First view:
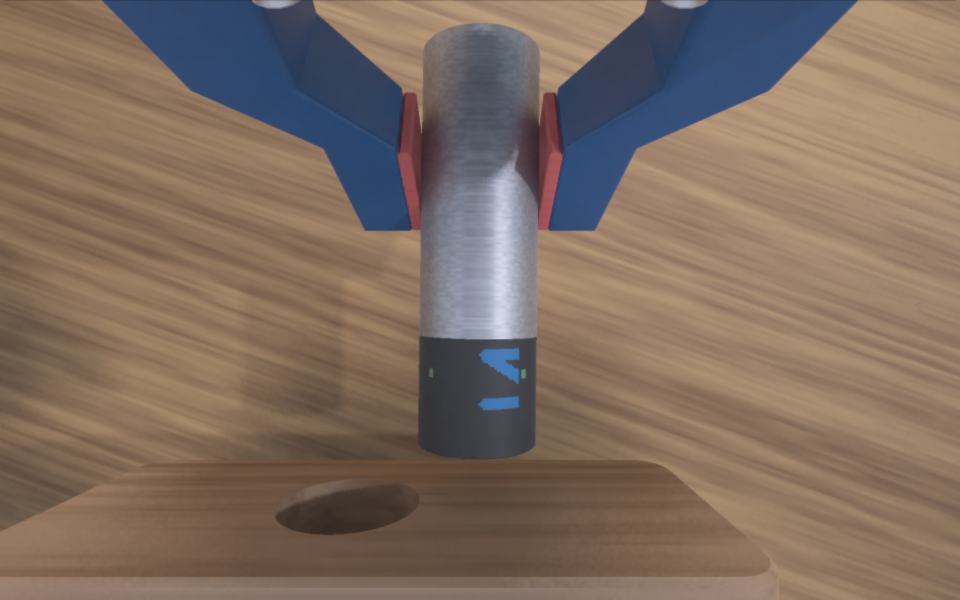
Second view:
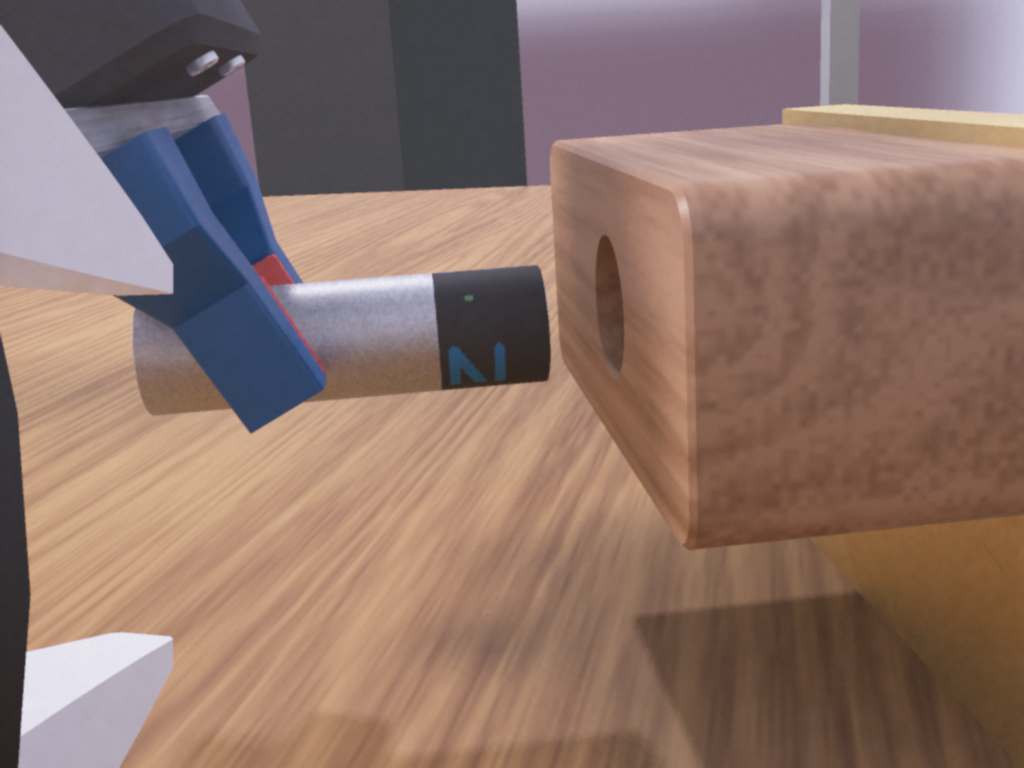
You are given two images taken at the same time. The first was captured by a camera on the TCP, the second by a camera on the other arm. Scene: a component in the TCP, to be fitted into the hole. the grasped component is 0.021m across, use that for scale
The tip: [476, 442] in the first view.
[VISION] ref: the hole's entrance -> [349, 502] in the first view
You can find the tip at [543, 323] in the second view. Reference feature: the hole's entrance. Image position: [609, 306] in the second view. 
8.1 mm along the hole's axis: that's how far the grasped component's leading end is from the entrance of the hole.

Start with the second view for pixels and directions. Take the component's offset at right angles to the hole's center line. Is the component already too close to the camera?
No
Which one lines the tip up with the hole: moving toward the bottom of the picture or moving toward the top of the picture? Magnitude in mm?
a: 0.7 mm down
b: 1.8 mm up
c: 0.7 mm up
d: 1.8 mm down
b
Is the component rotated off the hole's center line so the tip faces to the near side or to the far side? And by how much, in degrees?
near side, 1°
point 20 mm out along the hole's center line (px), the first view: [350, 381]
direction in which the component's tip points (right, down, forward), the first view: [-0.01, 1.00, -0.01]
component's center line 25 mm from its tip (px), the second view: [404, 334]
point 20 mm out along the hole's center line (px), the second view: [485, 317]
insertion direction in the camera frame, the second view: [0.99, -0.09, 0.09]
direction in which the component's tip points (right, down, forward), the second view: [0.99, -0.09, 0.07]
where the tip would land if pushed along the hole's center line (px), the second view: [587, 319]
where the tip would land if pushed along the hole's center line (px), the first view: [476, 488]
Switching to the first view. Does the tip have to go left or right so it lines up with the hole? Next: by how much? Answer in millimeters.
left, 21.6 mm
